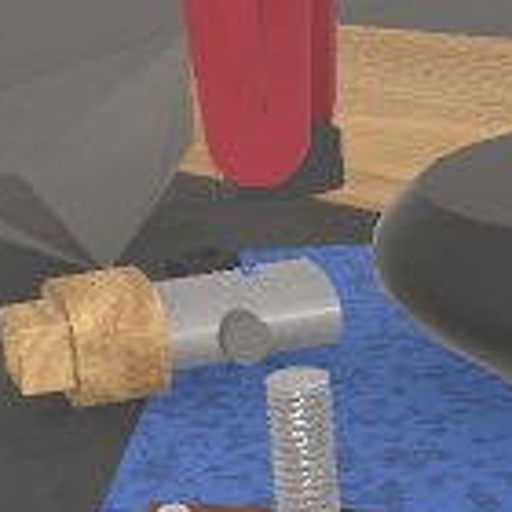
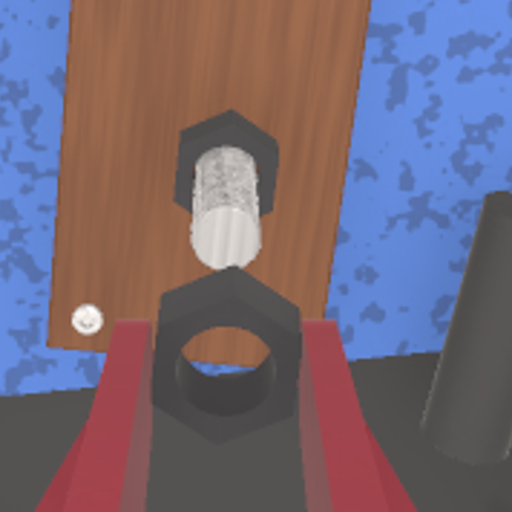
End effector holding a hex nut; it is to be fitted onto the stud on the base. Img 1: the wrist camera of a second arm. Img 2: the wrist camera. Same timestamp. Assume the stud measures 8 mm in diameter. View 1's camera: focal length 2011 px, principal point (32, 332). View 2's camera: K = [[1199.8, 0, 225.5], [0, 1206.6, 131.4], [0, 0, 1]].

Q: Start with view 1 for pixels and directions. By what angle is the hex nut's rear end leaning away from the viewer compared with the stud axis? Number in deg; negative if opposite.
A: 0
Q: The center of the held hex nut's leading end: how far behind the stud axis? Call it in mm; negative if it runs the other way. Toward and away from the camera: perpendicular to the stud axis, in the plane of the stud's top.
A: 0.0
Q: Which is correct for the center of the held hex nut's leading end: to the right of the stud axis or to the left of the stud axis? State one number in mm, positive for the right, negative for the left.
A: 0.2
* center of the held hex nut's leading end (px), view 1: (283, 188)
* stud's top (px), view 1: (297, 376)
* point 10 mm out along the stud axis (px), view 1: (290, 296)
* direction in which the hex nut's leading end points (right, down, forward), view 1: [0.11, 0.95, 0.28]
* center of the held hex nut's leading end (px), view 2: (225, 335)
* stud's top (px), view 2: (225, 239)
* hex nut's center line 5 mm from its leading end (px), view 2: (225, 361)
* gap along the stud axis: 23.2 mm
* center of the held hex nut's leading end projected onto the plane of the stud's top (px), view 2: (225, 237)
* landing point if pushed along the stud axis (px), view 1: (299, 376)
